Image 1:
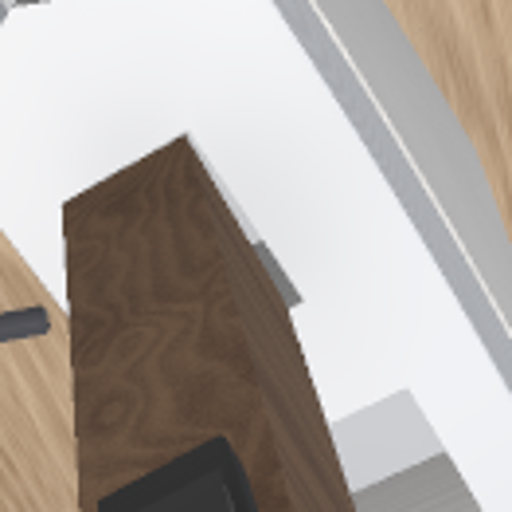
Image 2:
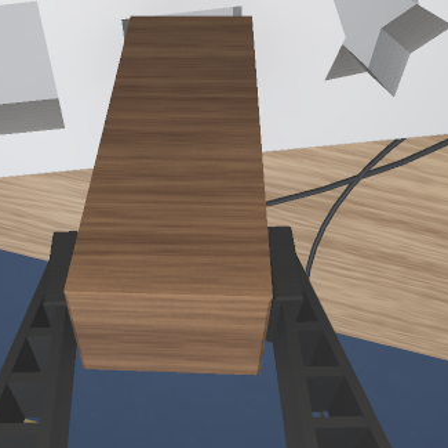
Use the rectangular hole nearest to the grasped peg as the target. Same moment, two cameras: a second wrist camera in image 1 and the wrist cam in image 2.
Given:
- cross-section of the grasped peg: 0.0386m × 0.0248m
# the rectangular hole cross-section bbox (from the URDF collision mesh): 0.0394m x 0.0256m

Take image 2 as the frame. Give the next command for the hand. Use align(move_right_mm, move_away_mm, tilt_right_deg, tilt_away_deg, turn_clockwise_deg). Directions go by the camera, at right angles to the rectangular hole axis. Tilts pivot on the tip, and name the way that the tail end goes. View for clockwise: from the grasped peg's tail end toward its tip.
align(-2.1, 0.8, 5, -9, -4)
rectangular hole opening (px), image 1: [188, 250]
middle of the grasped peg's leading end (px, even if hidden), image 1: [176, 252]
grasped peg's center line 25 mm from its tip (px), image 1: [192, 323]
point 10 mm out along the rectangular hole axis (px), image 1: [184, 277]
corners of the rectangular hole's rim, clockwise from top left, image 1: [69, 198], [187, 129], [304, 301], [188, 360]
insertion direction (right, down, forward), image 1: [0.21, -0.53, 0.82]
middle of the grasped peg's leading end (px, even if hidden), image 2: [190, 54]
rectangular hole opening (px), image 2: [184, 54]
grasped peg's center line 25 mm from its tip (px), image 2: [187, 92]
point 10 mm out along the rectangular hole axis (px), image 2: [185, 63]
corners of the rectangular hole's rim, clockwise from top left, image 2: [121, 19], [242, 5], [242, 87], [132, 99]
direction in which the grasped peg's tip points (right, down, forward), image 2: [0.06, -0.78, 0.62]
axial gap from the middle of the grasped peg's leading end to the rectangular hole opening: 3.5 mm
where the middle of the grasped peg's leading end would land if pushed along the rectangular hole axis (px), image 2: [190, 51]
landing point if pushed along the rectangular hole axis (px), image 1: [178, 243]
